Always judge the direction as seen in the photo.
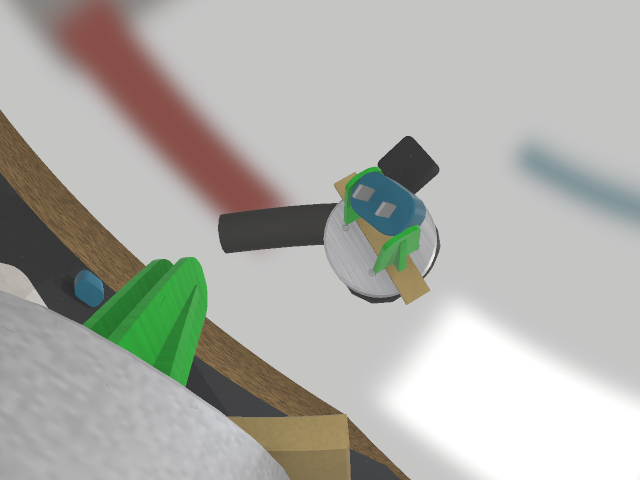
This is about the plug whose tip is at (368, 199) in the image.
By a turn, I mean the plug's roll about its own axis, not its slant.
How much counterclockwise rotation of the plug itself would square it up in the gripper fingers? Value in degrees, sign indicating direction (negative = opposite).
-19
